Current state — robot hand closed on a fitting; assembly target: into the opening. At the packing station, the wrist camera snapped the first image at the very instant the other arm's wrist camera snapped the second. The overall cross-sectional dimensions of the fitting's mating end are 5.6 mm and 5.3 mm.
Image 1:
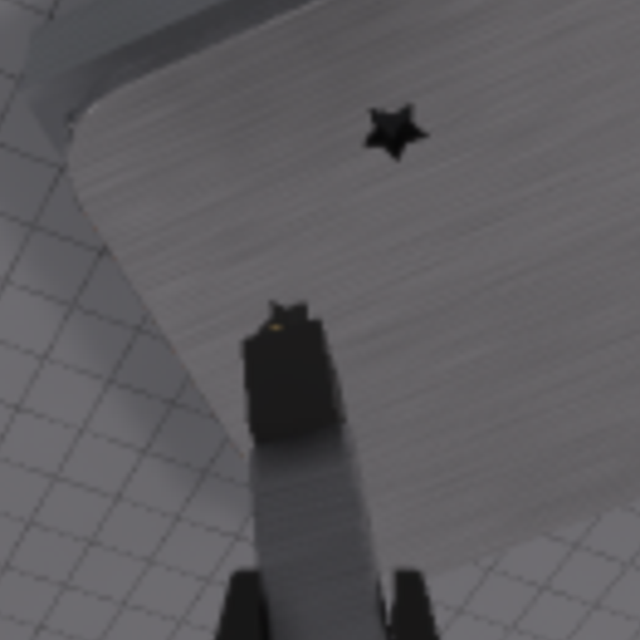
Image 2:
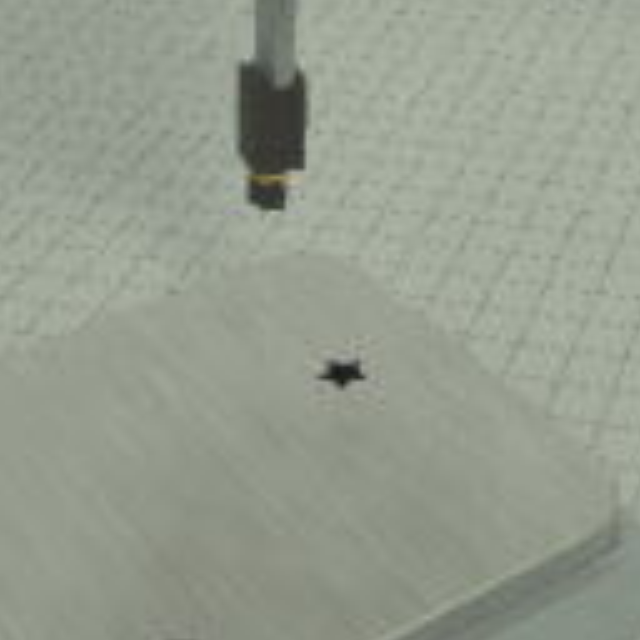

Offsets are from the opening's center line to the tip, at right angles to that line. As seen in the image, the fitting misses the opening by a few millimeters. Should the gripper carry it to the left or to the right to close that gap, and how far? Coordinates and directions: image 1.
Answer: To the right, 13.2 mm

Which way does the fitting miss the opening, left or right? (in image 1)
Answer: left

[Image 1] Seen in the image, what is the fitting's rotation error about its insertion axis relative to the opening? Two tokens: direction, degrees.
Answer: clockwise 10.5

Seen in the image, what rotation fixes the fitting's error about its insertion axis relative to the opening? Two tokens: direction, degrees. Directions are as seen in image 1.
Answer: anticlockwise 10.5

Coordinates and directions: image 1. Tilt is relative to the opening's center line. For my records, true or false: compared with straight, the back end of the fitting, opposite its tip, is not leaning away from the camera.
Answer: True

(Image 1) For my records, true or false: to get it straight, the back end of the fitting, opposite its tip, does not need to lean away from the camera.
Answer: False

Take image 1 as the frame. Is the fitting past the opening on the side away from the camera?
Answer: Yes

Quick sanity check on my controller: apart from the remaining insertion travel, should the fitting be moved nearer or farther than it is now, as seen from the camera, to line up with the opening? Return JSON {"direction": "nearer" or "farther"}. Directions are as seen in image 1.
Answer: {"direction": "nearer"}

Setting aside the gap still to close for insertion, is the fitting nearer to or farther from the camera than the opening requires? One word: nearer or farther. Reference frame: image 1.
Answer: farther

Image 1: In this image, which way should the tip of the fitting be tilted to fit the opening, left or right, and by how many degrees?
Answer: Right, 2.0 degrees
